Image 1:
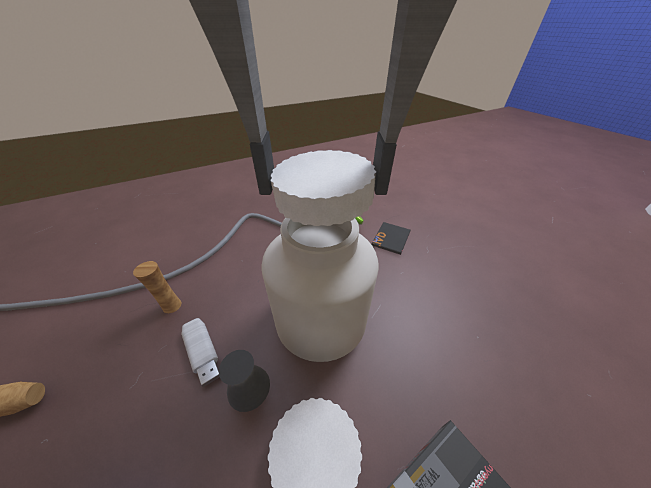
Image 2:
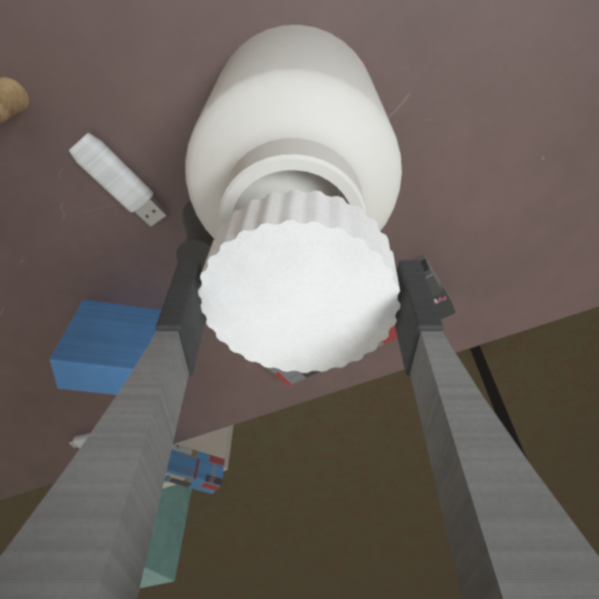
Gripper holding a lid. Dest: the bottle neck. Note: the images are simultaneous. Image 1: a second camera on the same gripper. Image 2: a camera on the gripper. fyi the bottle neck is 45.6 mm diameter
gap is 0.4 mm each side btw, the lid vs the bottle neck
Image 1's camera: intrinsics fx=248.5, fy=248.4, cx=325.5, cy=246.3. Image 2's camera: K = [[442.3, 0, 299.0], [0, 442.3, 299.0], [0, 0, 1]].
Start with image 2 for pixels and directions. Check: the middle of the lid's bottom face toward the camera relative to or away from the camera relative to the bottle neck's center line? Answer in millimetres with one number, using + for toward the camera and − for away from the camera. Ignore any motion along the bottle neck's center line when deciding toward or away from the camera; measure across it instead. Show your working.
Image 2: leading end at (301, 273), bottle neck at (292, 227)
Image 1: leading end at (324, 196), bottle neck at (319, 225)
Let g be the gap along the axis, d the offset away from image 2's camera, and s the offset to the right in image 2
s ≈ 2.6 mm
In image 2 it looks 12.3 mm out along the axis: 0.53 g + 0.85 d - 0.02 s = 12.3
In image 1 it looks 15.0 mm out along the axis: 0.79 g - 0.61 d - 0.02 s = 15.0
Solving: g = 20.4 mm, d = 1.8 mm
Answer: -1.8

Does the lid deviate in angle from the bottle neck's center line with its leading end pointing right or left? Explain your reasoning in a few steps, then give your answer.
Leading end at (301, 273)
10 mm back along its center line: (299, 297)
If it were straight, that would be at (301, 297)
The difference has a component of 2.2 px left
At about 3.89 px/mm, that's 2.2 / 3.89 = 0.6 mm
Its rear end leans asin(0.6 / 10) = 3° that way, so its leading end points right
Answer: Right

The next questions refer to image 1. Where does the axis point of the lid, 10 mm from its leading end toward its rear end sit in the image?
(323, 178)

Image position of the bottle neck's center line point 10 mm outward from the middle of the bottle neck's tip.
(319, 211)

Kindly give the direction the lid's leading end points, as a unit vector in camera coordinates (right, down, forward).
[0.05, 0.74, 0.68]

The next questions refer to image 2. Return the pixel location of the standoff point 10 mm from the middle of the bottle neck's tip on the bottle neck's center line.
(292, 246)

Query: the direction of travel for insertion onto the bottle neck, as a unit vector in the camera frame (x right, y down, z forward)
[0.00, -0.66, 0.75]

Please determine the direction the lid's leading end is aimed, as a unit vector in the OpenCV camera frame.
[0.06, -0.65, 0.75]

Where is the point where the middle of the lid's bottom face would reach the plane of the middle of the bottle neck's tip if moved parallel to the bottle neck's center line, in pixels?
(301, 232)

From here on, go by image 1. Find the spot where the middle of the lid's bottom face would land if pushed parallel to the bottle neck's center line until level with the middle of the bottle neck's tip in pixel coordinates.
(324, 227)
